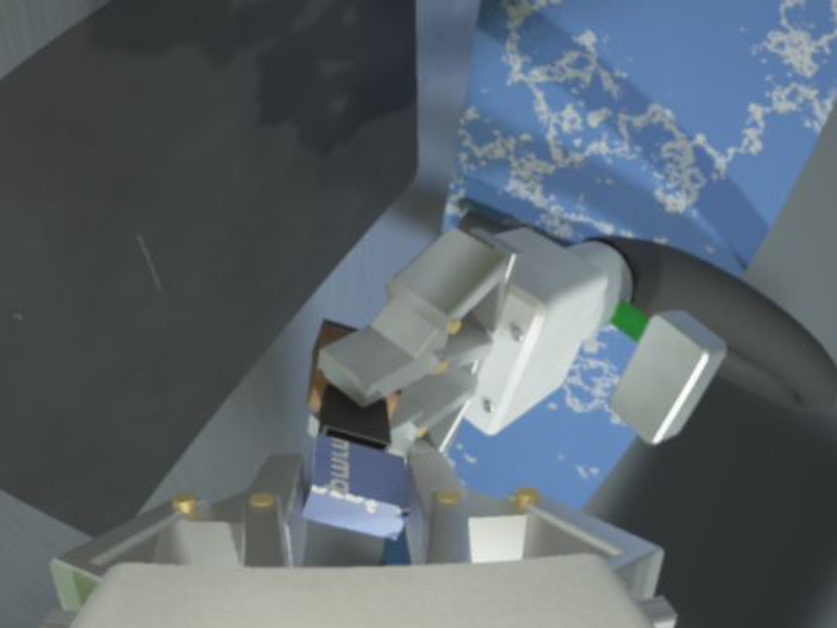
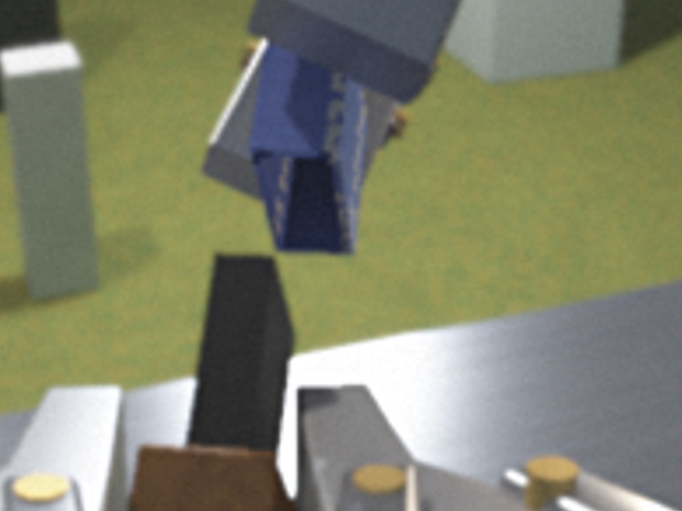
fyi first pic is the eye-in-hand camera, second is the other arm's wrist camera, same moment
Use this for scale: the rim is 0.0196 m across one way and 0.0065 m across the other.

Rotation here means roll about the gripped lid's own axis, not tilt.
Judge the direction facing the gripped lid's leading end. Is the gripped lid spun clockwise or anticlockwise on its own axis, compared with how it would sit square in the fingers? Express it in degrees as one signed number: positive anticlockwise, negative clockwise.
20

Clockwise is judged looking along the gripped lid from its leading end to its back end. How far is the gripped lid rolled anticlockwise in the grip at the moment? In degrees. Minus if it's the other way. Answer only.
20
